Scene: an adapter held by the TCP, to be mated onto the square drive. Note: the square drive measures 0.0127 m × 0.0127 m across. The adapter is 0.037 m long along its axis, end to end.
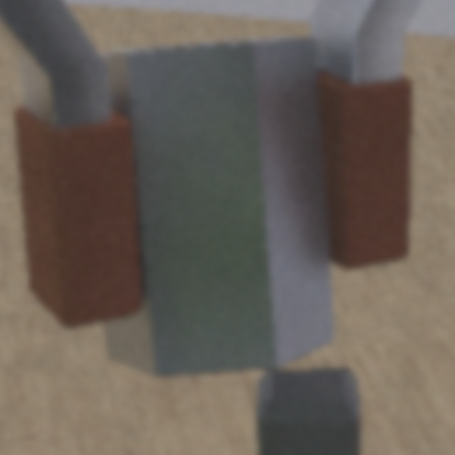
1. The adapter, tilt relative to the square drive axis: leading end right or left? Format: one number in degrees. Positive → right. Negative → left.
+2.9
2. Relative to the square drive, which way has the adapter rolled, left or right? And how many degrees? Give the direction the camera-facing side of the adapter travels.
right, 1.1 degrees
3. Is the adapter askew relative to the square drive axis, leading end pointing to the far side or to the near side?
near side
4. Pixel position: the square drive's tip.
(308, 383)
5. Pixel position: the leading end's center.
(220, 351)
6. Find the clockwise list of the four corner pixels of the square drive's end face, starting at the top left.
(266, 366), (349, 364), (352, 402), (264, 403)
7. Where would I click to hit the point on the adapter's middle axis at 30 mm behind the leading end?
(200, 104)
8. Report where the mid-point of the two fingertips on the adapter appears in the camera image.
(222, 273)
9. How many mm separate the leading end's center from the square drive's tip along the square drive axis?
4.4 mm
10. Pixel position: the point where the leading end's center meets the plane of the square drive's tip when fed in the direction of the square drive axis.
(222, 384)
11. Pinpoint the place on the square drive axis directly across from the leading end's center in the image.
(307, 350)
